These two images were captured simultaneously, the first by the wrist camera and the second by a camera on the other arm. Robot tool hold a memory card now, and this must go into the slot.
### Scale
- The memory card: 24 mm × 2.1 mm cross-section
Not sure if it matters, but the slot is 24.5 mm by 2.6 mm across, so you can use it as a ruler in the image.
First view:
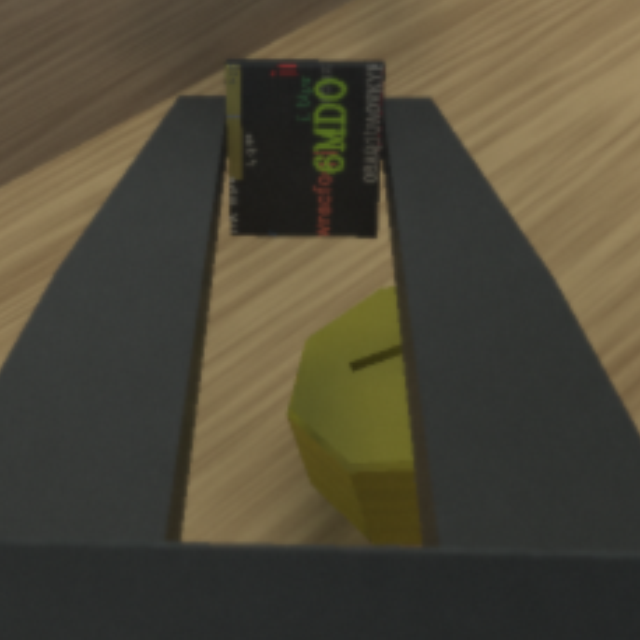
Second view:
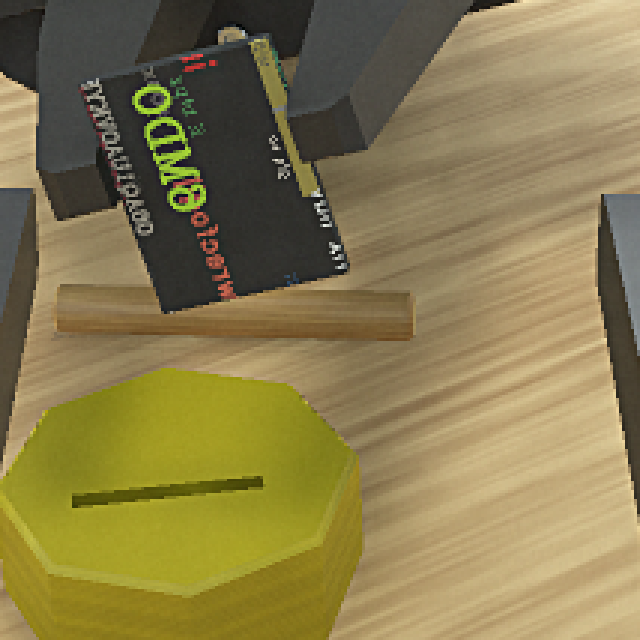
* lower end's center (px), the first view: (303, 233)
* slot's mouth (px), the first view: (416, 343)
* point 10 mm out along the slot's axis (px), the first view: (403, 297)
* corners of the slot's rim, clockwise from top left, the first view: (348, 362), (479, 315), (484, 324), (352, 372)
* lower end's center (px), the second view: (256, 290)
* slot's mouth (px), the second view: (167, 491)
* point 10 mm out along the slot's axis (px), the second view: (162, 427)
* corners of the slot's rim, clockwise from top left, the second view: (71, 495), (262, 475), (264, 488), (72, 508)
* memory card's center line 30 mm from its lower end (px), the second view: (178, 73)
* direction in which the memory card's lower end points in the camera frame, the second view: [0.31, 0.90, 0.31]
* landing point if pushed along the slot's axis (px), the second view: (268, 478)
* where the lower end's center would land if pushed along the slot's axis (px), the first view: (347, 370)

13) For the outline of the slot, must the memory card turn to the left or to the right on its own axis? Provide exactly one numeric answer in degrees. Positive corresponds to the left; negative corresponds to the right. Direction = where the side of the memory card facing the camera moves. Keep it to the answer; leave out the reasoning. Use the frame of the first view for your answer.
-13

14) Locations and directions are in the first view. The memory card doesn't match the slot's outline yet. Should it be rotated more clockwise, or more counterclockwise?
It should be rotated more counterclockwise.

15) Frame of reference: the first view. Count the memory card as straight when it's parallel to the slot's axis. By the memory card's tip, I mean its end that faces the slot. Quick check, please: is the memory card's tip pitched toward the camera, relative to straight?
No

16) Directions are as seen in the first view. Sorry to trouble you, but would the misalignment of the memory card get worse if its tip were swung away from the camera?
Yes

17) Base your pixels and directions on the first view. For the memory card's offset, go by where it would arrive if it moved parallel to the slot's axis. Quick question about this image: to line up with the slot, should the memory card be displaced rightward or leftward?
It should be displaced rightward.

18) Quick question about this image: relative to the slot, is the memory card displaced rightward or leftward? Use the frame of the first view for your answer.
It's displaced leftward.

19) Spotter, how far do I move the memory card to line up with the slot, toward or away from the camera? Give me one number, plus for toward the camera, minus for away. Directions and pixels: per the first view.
-1.5 mm

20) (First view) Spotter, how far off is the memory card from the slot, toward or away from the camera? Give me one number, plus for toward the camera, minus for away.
+1.5 mm

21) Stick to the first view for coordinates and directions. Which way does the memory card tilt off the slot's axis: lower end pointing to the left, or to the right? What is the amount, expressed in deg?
left, 15°

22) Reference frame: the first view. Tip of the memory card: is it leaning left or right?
Left.

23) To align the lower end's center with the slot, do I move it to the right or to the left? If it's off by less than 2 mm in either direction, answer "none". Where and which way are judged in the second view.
left

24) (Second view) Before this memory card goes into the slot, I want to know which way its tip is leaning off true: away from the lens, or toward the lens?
Toward the lens

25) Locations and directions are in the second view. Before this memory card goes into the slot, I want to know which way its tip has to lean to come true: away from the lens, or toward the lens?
Away from the lens
